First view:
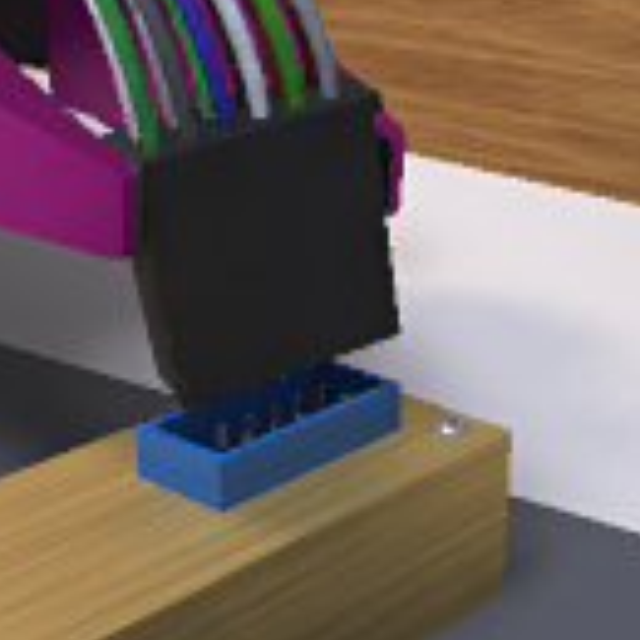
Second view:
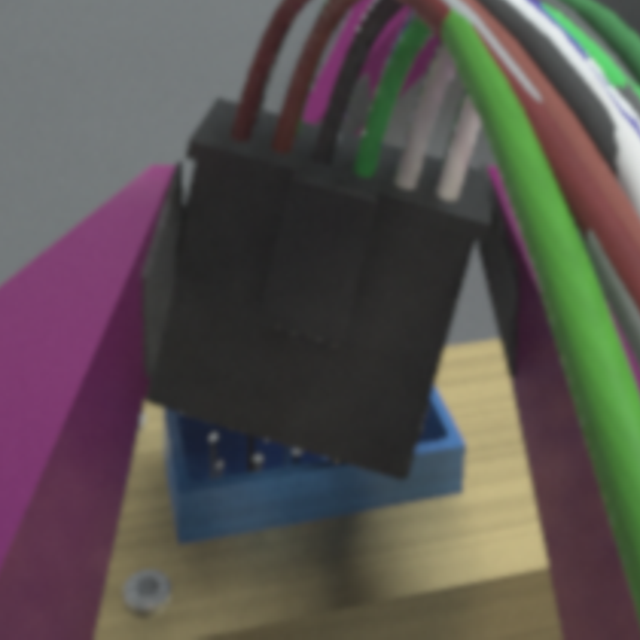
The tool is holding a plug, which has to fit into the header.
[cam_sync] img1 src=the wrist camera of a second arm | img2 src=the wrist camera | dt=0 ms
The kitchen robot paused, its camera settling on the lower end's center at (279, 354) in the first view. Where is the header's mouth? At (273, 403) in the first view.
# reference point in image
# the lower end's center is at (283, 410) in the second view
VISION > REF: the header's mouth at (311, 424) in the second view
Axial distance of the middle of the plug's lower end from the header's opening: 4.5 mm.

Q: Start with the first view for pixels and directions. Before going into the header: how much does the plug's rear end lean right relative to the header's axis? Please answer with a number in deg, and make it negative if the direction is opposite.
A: -8
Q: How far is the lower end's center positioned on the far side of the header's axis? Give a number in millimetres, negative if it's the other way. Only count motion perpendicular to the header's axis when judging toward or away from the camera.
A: 4.5
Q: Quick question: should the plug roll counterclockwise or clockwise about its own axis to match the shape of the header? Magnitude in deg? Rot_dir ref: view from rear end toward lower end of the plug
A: Counterclockwise, 24 deg
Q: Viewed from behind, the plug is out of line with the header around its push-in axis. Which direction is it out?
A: Clockwise
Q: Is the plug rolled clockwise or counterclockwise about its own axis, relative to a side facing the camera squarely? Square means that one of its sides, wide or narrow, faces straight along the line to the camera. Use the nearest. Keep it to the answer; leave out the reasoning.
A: Counterclockwise
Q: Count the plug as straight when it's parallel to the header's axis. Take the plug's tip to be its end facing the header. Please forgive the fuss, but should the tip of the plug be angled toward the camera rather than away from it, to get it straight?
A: Yes
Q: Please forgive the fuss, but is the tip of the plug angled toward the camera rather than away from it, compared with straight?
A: No
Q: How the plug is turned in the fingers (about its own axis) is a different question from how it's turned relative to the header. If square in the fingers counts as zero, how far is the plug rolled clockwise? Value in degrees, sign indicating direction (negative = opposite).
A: 9
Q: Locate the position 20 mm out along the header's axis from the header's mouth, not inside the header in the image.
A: (271, 239)
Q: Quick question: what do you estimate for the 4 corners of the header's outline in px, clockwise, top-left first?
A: (151, 426), (319, 359), (387, 382), (219, 454)
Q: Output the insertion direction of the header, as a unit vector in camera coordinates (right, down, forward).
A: [-0.01, 0.90, 0.44]
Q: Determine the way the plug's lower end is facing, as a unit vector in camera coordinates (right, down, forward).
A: [0.13, 0.82, 0.56]
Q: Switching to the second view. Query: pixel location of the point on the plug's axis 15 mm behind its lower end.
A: (313, 286)
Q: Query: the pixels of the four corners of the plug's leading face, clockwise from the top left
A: (170, 343), (416, 416), (407, 484), (140, 403)
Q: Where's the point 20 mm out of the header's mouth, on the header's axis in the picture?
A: (315, 264)
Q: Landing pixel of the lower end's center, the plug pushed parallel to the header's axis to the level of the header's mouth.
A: (282, 446)
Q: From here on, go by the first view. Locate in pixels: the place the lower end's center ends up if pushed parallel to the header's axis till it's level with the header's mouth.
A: (279, 389)
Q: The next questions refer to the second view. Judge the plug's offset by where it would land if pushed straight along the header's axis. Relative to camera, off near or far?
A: Near
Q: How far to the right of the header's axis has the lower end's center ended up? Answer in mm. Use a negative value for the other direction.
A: -3.1
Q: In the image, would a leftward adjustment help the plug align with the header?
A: No
